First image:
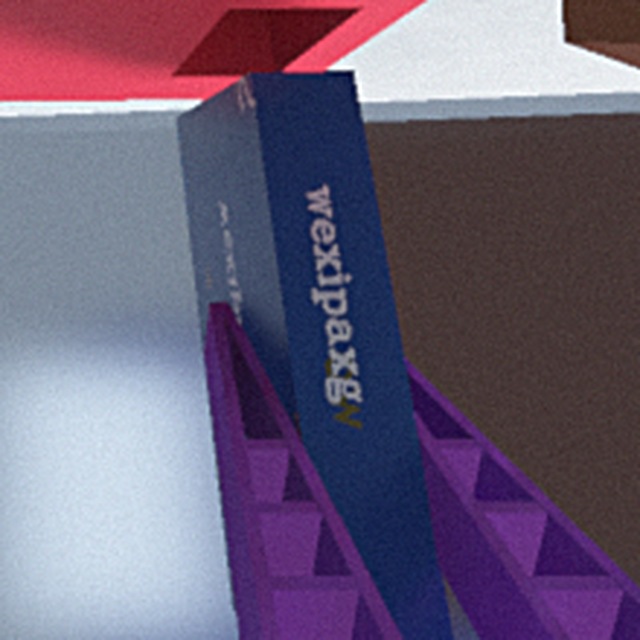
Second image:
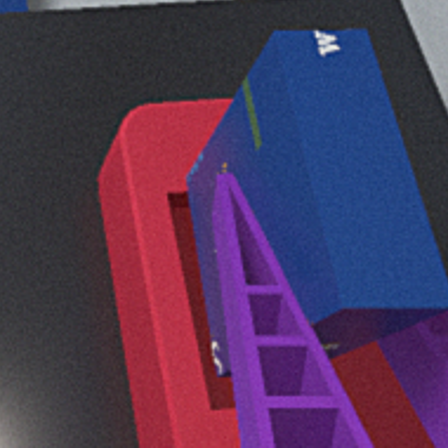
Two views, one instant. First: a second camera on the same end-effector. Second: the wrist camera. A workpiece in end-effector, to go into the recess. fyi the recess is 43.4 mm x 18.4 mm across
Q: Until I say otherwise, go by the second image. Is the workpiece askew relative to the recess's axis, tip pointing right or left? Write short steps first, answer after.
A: Tip at x=234, y=270
50 mm back along its center line: x=304, y=204
If it were straight, that would be at x=314, y=211
The difference has a component of 8.4 px left
At about 5.98 px/mm, that's 8.4 / 5.98 = 1.4 mm
Its back end leans asin(1.4 / 50) = 2° that way, so its tip points right
Final answer: Right

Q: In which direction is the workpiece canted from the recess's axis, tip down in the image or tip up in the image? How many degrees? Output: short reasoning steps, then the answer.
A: Tip at x=234, y=270
50 mm back along its center line: x=304, y=204
If it were straight, that would be at x=314, y=211
The difference has a component of 7.9 px up in the image
At about 6.41 px/mm, that's 7.9 / 6.41 = 1.2 mm
Its back end leans asin(1.2 / 50) = 1° that way, so its tip points down in the image
Final answer: Down, 1°

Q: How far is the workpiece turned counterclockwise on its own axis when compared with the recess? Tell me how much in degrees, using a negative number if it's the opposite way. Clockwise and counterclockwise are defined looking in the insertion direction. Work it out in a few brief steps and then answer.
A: Across its tip, its midline runs from x=217, y=177 to x=253, y=376
Matched to the recess, that would run from x=211, y=177 to x=260, y=376
So it's rolled about 4° clockwise
Final answer: -4

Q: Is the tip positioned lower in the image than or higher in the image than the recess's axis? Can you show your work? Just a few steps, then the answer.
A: Tip at x=234, y=270, recess at x=227, y=291
Gap along the axis ≈ 7.2 mm
Pushed straight in, it lands at x=225, y=276
Its miss has a component of 14.3 px up in the image
Scale that way ≈ 5.01 px/mm
Offset = 14.3 / 5.01 = 2.9 mm
Final answer: Higher
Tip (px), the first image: x=254, y=96
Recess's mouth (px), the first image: x=254, y=46
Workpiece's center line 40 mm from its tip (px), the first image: x=293, y=372
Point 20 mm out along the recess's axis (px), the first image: x=270, y=176
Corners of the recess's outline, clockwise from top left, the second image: x=166, y=192, x=242, y=187, x=298, y=403, x=210, y=410
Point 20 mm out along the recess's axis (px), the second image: x=253, y=273
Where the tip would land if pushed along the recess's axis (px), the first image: x=249, y=51

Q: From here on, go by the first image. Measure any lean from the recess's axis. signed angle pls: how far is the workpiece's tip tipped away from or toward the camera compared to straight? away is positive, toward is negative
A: -2°

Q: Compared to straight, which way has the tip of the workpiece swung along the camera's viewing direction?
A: Toward the camera
